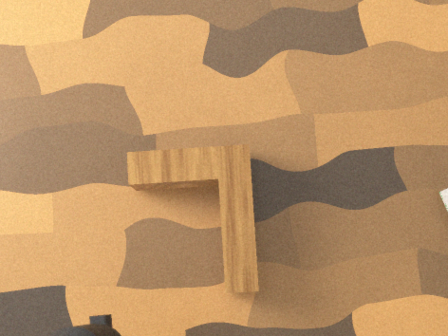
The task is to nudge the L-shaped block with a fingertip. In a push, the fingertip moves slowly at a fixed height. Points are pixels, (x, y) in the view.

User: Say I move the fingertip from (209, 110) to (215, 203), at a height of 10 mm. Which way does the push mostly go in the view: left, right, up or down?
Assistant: down

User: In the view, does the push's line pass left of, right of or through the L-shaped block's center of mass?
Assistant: Through it

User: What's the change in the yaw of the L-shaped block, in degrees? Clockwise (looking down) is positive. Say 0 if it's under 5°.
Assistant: 0
